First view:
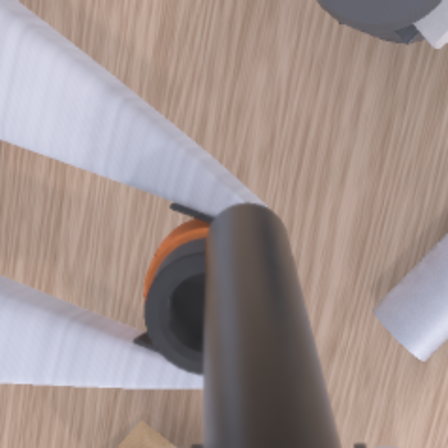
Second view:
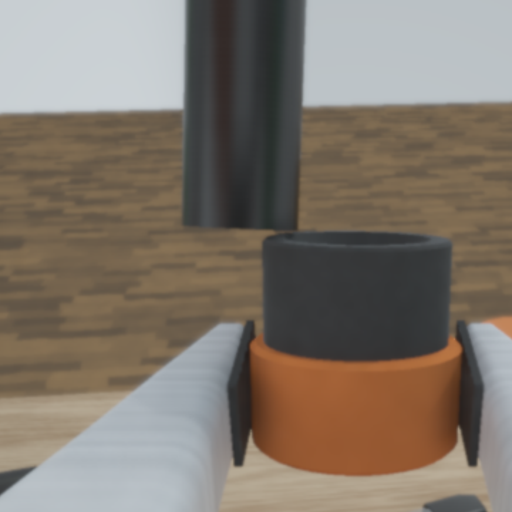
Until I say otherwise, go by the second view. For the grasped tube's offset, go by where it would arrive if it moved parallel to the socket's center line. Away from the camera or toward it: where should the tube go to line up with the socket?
Toward it

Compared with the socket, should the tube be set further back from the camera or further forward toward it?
Further forward

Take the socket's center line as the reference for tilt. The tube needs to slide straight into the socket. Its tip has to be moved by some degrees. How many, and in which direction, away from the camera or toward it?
4 degrees, away from the camera.

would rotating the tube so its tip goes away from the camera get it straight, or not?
yes

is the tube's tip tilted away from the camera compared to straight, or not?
no

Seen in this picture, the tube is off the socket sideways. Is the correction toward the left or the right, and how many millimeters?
Toward the right, 13.4 mm

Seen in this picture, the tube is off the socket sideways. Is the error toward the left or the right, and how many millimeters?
Toward the left, 13.4 mm

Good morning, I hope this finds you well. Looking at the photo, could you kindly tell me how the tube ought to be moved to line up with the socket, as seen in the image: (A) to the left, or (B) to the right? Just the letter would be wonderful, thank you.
B

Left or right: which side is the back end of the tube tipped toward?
Right

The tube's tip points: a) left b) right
a
